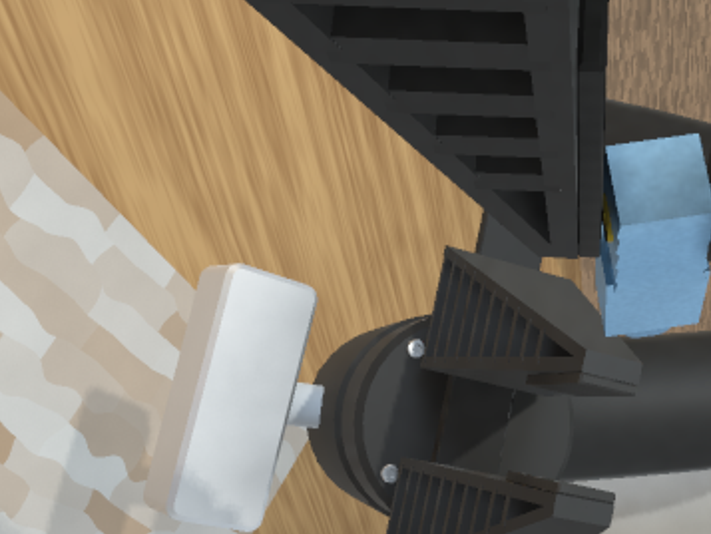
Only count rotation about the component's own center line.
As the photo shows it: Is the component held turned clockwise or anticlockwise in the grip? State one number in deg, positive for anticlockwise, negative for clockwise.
+11.3
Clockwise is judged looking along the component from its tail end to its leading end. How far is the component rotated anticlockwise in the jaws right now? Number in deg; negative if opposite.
+11.3
